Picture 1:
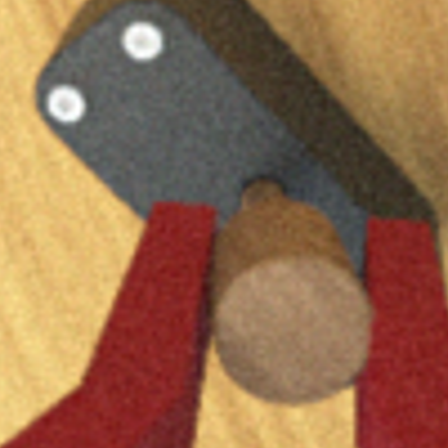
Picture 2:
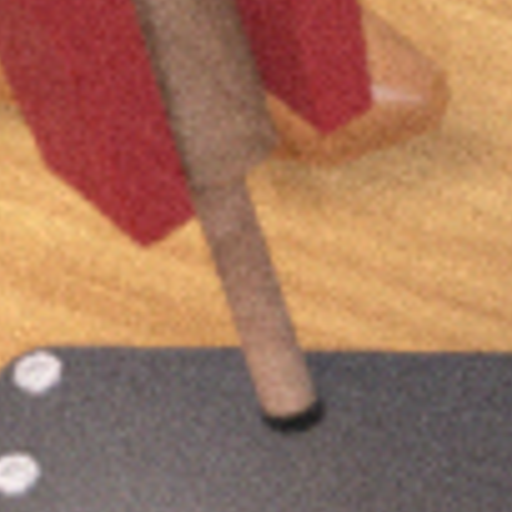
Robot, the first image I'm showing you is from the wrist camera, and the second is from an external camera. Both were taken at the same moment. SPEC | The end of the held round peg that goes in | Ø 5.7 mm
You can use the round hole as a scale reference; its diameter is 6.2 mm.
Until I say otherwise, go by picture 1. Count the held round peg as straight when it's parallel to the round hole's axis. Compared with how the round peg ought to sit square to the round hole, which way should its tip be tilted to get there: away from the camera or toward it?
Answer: Toward it
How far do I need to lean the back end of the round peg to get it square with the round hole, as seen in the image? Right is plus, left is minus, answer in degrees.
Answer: -5°
